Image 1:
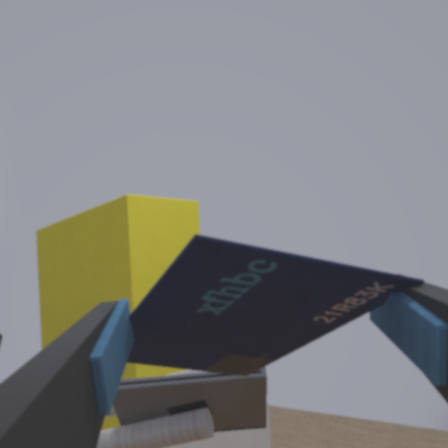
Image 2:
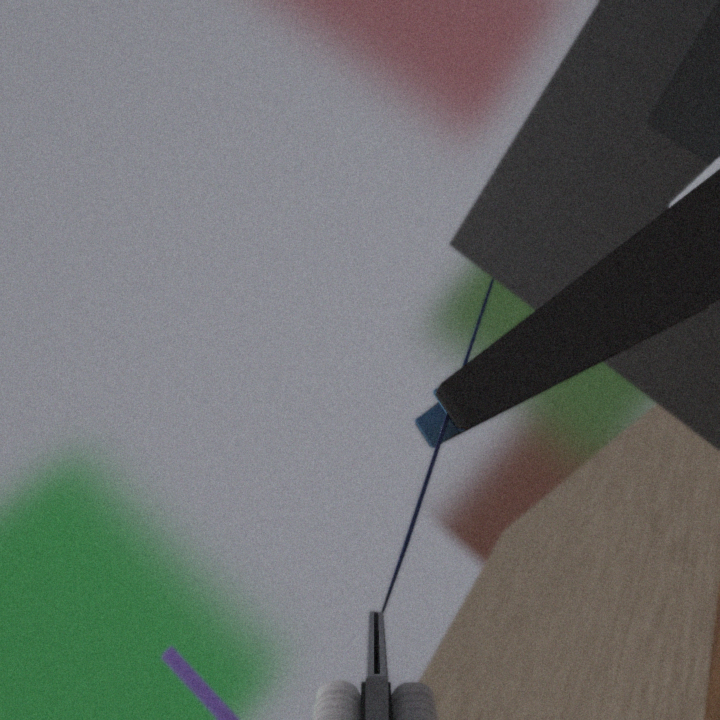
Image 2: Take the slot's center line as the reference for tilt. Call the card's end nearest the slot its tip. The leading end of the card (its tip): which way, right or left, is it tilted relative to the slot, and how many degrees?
Left, 19°
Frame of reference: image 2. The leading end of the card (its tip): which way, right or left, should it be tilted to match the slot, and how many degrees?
Right, 19°
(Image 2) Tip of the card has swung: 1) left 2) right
1
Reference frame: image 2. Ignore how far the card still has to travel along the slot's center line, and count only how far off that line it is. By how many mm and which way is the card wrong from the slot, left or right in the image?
3.9 mm right
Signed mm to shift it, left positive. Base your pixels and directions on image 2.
3.9 mm
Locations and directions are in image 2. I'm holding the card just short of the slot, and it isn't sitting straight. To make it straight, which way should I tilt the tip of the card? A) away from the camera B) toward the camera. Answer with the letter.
A
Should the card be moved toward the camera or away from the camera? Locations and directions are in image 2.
away from the camera
